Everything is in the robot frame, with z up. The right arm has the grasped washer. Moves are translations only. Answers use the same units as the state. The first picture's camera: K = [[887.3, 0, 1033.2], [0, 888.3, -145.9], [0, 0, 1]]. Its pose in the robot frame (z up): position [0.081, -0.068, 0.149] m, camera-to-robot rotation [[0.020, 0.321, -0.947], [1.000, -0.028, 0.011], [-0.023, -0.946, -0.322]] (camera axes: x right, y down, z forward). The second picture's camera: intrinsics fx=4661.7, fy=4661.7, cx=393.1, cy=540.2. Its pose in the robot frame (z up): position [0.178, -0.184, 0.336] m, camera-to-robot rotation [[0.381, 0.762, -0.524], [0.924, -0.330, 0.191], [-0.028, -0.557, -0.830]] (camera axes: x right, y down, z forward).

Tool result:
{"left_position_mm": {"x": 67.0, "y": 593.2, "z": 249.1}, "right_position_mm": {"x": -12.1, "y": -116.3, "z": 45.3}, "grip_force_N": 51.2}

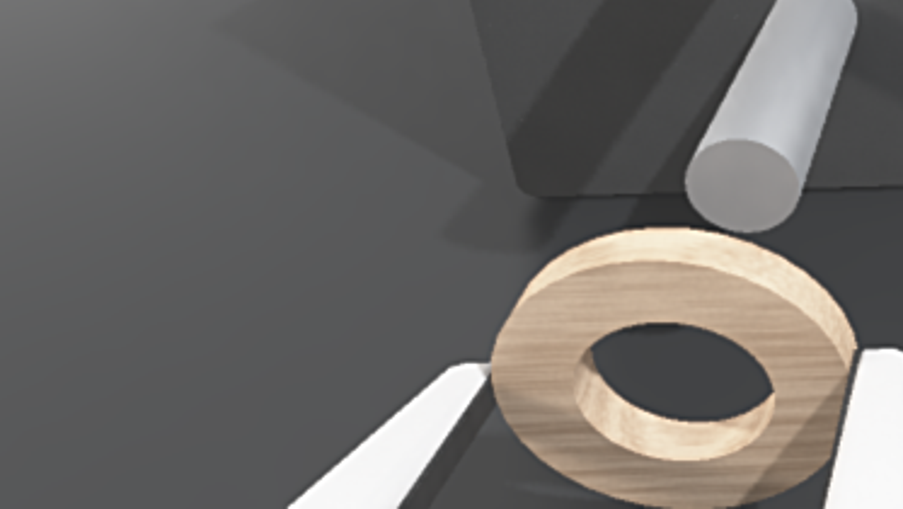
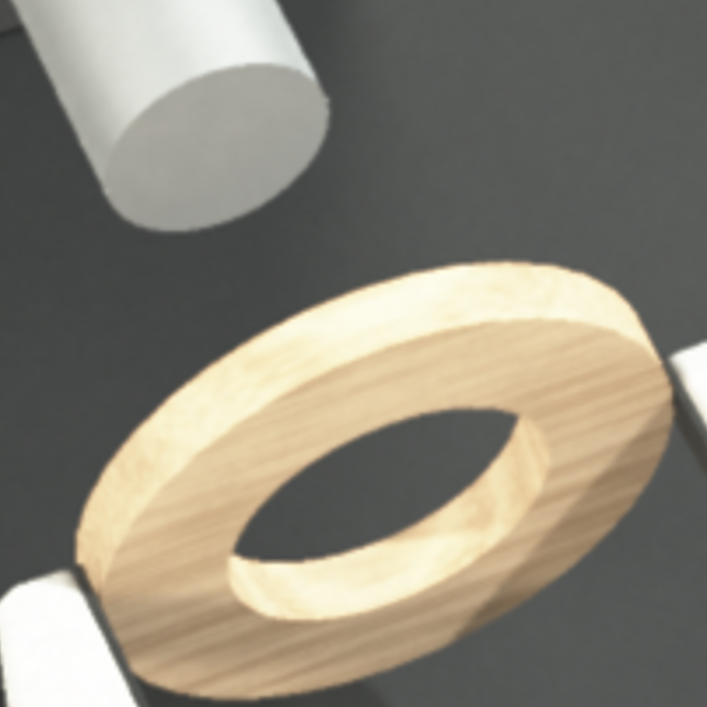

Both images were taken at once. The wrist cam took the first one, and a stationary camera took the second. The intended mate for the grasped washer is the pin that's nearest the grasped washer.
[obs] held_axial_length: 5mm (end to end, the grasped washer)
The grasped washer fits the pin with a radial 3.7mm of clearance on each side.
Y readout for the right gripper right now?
-116.3 mm

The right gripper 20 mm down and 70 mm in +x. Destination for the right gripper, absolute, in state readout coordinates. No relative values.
{"x": 57.9, "y": -116.3, "z": 25.3}

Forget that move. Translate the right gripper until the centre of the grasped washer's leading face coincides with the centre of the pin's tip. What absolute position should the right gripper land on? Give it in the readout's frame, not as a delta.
{"x": -41.3, "y": -116.7, "z": 50.0}
